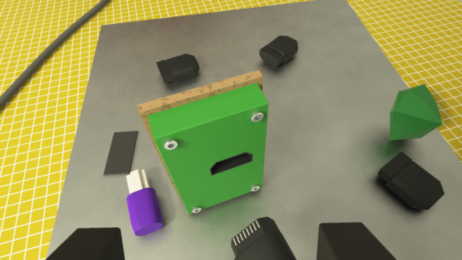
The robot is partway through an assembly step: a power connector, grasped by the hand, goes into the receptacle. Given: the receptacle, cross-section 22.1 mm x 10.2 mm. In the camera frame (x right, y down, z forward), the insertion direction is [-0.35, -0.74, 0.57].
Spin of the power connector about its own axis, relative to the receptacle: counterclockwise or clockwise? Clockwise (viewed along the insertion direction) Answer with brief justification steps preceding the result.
Across its tip, its midline runs from (231, 245) to (268, 216)
Matched to the receptacle, that would run from (227, 240) to (271, 221)
So it's rolled about 30° counterclockwise
Answer: counterclockwise
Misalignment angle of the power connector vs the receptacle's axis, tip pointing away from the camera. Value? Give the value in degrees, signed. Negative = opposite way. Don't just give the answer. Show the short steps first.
Tip at (249, 231)
10 mm back along its center line: (259, 251)
If it were straight, that would be at (258, 253)
The difference has a component of 1.1 px closer to the camera
At about 0.55 px/mm, that's 1.1 / 0.55 = 2.0 mm
Its rear end leans asin(2.0 / 10) = 12° that way, so its tip points farther from the camera
Answer: 12
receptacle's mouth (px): (231, 162)
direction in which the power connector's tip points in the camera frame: [-0.36, -0.59, 0.72]
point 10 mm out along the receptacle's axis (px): (238, 179)
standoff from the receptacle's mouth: 34.9 mm
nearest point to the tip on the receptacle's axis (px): (258, 227)
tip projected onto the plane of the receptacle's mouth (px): (224, 166)
